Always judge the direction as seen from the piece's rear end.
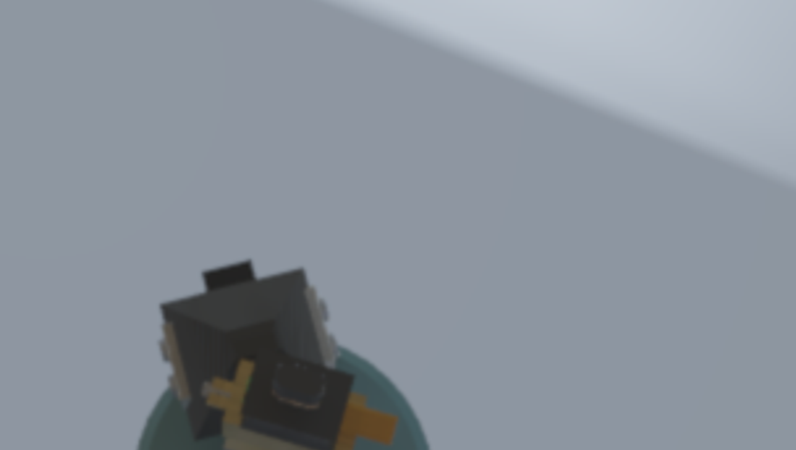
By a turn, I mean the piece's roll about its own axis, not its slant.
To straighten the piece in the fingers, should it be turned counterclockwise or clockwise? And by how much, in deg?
31° clockwise
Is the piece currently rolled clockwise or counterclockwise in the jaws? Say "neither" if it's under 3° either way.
counterclockwise
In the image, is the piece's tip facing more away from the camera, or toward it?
toward
